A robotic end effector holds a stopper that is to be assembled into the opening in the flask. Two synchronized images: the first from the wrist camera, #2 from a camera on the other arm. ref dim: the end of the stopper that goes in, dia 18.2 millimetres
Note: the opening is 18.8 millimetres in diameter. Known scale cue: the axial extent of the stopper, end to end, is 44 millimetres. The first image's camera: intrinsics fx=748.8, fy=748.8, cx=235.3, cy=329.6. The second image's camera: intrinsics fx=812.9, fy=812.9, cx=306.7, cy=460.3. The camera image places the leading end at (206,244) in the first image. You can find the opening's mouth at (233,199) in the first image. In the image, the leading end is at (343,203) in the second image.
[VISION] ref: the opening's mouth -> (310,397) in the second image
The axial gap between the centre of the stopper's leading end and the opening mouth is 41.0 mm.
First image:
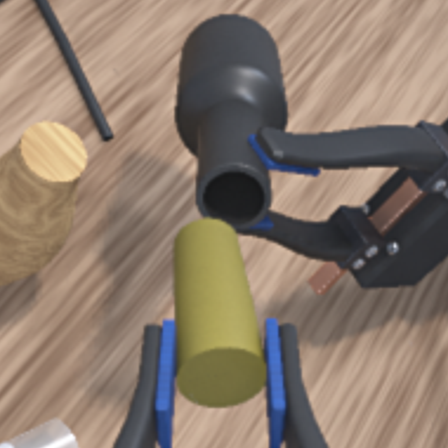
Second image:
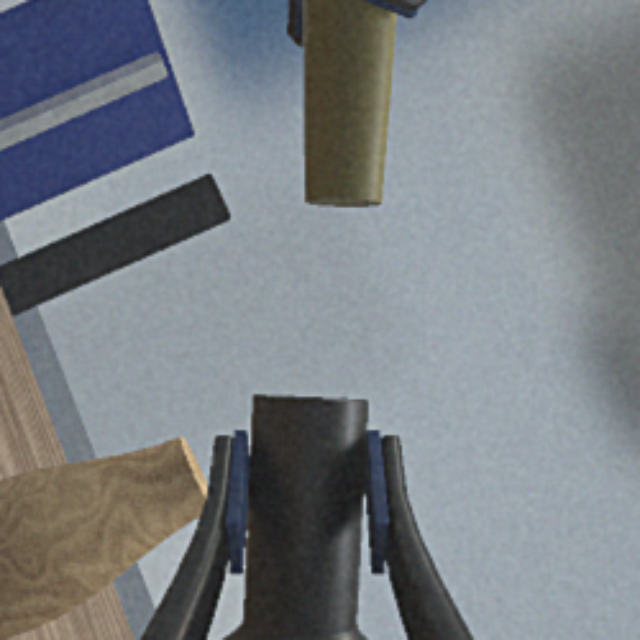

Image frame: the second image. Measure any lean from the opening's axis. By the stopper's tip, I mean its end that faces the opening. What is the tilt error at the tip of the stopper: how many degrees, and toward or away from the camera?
7° away from the camera
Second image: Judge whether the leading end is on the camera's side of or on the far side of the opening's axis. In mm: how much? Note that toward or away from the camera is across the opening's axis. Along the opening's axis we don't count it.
Far side, 12.8 mm
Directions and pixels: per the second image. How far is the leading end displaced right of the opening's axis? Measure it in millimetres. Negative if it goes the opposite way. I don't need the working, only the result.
+4.7
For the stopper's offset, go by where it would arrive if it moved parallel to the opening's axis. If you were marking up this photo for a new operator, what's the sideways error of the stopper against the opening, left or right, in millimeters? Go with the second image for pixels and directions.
Right, 4.7 mm
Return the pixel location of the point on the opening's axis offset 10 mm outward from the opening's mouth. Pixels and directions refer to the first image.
(234,216)
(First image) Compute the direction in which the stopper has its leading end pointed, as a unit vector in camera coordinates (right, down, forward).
[-0.11, -0.71, 0.70]
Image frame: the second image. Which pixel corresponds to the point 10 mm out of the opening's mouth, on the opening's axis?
(313,346)
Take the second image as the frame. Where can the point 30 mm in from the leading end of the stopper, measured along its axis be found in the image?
(348,49)
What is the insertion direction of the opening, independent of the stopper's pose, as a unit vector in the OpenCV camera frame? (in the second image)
[-0.05, 1.00, 0.08]
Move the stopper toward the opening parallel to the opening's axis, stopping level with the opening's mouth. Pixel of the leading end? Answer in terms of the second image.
(333,397)
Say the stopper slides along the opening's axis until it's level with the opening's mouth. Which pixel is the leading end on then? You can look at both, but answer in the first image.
(207,165)
